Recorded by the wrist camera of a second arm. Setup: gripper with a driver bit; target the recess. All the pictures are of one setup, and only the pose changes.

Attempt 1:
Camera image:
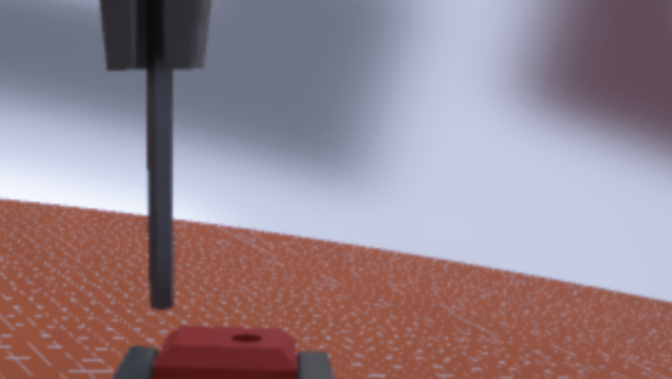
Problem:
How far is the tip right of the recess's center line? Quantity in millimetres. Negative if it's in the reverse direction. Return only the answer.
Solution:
-13
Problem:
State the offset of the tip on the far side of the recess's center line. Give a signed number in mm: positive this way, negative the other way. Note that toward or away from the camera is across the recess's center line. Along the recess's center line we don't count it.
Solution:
18
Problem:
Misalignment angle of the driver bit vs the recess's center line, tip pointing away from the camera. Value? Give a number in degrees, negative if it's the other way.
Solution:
2.0
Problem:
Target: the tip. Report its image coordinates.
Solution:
[162, 307]

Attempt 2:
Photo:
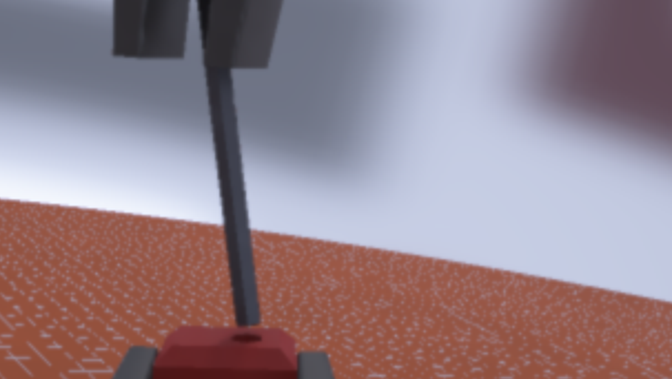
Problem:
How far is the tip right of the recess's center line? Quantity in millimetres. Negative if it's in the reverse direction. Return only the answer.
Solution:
0
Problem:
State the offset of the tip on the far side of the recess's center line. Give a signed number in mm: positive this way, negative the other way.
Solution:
3
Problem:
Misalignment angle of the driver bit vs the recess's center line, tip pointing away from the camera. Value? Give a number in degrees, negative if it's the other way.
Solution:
-5.9
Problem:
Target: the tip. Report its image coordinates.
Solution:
[248, 324]

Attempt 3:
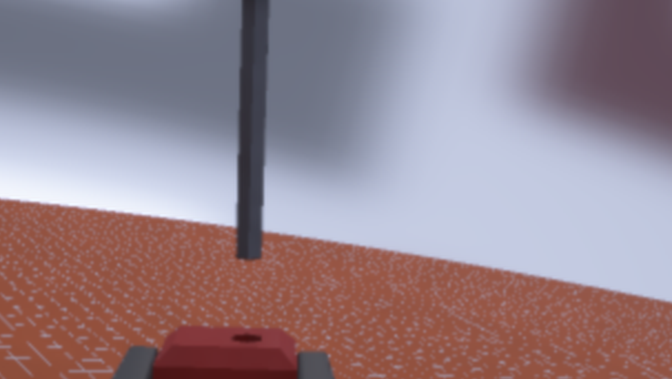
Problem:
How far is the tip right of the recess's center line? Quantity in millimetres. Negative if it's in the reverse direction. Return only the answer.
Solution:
0
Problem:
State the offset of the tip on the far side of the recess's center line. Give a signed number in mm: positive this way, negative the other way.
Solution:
0
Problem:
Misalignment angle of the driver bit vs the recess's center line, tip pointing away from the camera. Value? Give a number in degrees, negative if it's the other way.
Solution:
0.0
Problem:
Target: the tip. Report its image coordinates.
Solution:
[248, 258]

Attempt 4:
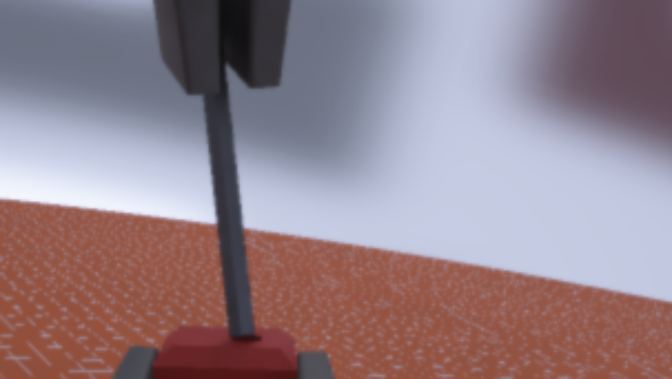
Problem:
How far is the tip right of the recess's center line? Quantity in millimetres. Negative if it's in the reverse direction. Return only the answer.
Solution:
-1
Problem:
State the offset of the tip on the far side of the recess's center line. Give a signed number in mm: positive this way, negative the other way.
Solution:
-1
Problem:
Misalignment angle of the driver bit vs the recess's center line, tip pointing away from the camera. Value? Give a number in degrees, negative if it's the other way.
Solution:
-12.7
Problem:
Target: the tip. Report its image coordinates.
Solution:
[242, 336]

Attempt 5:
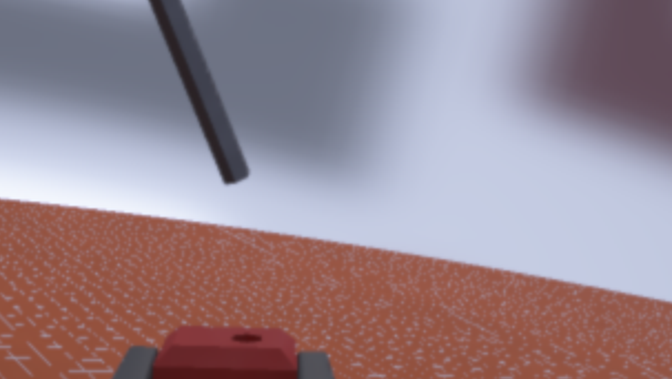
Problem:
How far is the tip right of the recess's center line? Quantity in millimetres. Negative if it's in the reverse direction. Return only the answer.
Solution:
-2
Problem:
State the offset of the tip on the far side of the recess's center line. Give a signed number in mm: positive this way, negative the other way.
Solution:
-1
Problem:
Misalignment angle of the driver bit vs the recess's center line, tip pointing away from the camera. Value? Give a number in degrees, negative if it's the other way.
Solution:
10.3
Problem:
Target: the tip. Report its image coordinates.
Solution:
[237, 179]

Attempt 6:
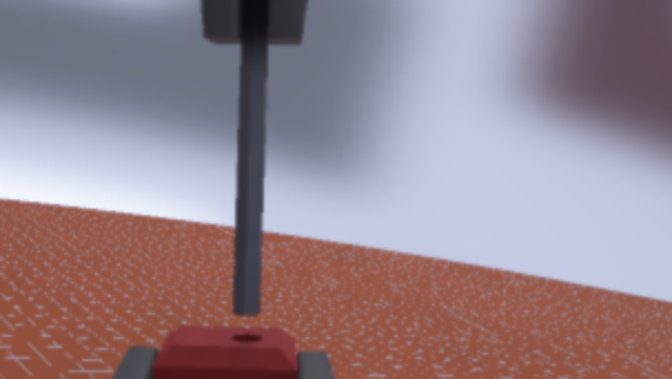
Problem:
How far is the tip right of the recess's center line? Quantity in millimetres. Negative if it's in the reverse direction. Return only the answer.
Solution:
0
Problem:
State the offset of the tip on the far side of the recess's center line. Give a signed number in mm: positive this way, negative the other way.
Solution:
-2
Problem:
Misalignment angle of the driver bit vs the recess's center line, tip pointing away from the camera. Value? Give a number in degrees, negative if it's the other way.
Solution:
-8.4
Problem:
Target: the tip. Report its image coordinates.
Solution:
[246, 314]

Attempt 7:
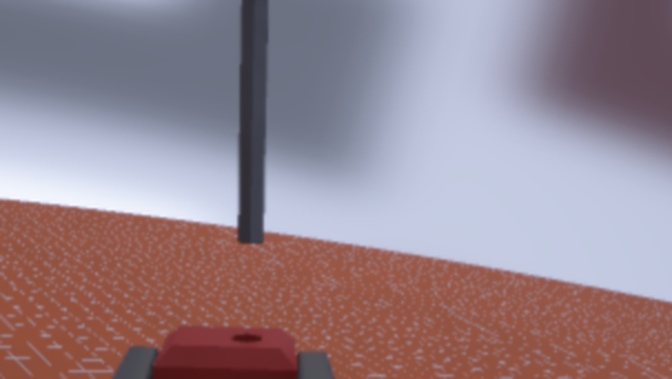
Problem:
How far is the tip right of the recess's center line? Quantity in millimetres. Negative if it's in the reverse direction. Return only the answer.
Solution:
0
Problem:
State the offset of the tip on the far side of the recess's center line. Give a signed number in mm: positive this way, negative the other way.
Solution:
0
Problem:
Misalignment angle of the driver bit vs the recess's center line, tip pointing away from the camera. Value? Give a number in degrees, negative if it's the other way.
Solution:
0.0
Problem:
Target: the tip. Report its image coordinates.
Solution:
[250, 242]
